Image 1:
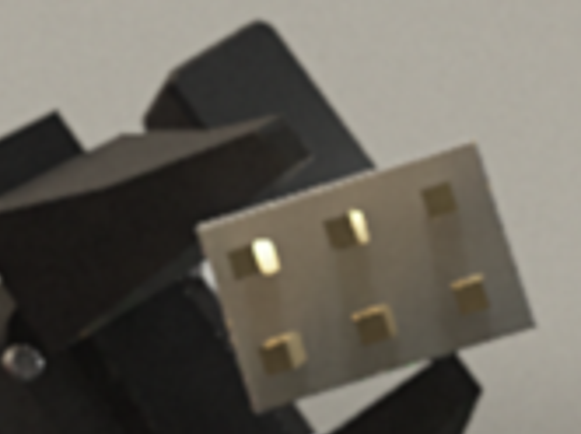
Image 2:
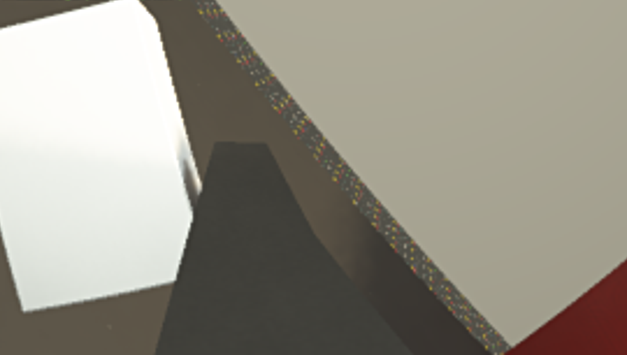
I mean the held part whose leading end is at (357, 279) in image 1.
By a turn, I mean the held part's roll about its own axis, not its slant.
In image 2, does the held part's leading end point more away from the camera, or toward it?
Away
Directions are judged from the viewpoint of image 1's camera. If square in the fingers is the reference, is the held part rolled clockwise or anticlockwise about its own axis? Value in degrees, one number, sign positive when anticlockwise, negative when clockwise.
-18.3
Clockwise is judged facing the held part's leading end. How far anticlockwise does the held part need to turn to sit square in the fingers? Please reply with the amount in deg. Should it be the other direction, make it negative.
+18.3
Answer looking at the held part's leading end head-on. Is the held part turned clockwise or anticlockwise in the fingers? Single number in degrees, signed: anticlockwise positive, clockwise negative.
-18.3
